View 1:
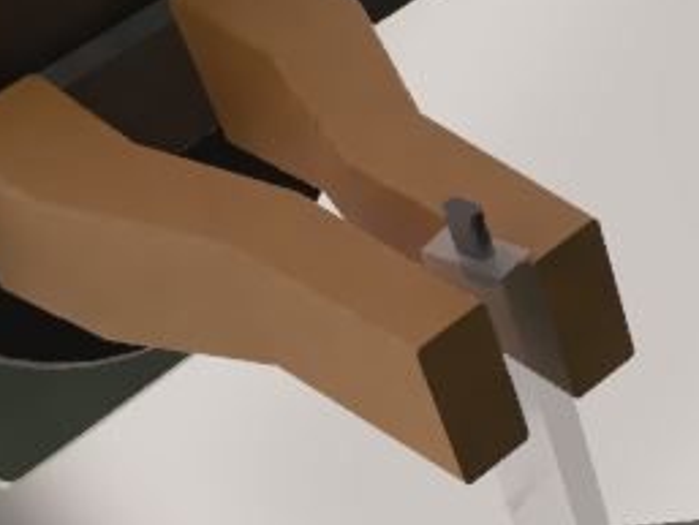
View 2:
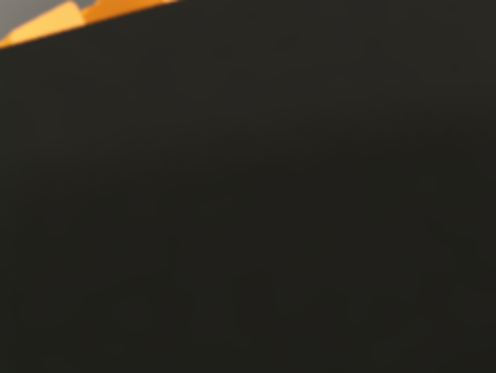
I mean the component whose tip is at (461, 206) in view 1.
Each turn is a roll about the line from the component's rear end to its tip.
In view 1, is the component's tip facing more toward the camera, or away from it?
Toward

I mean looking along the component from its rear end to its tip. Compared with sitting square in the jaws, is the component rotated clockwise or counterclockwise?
Clockwise
